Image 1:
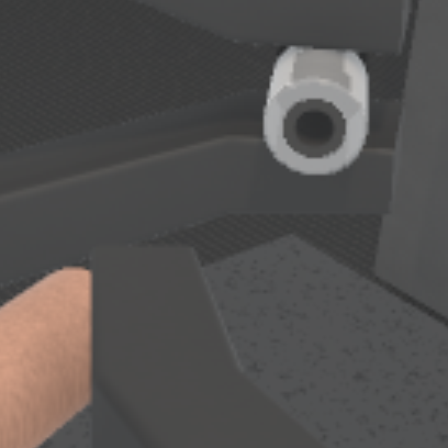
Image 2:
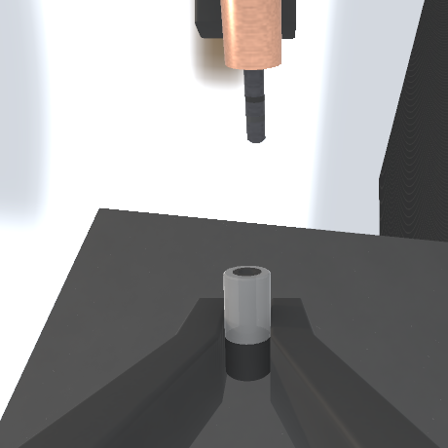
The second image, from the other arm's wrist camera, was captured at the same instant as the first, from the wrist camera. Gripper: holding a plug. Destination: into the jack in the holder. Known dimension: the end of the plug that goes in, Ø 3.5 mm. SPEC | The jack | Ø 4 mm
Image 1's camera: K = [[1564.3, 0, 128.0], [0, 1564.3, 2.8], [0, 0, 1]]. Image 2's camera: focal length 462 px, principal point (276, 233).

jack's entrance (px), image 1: (314, 128)
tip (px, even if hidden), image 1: (168, 263)
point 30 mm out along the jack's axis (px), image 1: (300, 248)
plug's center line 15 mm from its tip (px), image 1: (77, 331)
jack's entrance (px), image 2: (247, 271)
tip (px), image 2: (256, 141)
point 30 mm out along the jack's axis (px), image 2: (245, 134)
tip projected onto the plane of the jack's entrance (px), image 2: (257, 288)
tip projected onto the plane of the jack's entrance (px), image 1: (203, 147)
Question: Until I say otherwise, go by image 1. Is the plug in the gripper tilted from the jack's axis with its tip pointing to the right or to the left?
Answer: right
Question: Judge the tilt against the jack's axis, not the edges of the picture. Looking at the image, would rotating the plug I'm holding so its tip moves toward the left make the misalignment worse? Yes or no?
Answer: No
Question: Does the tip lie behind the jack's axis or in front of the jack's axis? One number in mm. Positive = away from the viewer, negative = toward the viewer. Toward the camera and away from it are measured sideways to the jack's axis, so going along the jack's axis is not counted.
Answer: 4.6
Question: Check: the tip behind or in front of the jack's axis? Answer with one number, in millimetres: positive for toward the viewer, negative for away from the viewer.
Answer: -4.6
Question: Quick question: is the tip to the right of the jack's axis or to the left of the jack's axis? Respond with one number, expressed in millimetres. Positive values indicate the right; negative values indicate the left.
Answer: -10.7
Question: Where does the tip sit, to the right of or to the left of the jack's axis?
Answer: left
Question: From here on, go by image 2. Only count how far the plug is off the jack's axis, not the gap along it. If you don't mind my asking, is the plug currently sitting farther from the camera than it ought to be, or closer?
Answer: closer
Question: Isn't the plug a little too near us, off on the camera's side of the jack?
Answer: Yes
